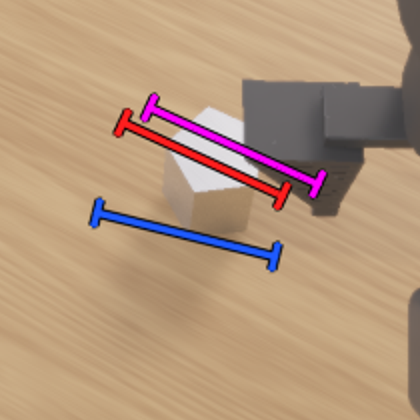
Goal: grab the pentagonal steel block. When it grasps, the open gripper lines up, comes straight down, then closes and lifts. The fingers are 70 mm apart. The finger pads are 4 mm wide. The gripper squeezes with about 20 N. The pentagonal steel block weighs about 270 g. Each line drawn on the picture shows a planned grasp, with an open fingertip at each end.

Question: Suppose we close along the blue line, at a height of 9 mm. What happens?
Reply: A finger catches its edge, and pushes it aside.
